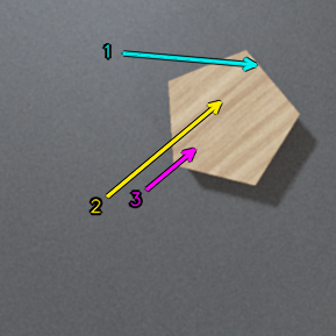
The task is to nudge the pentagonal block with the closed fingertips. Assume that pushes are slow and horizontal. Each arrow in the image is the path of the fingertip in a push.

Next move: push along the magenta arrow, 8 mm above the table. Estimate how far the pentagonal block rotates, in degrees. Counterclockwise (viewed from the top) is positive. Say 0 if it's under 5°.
0
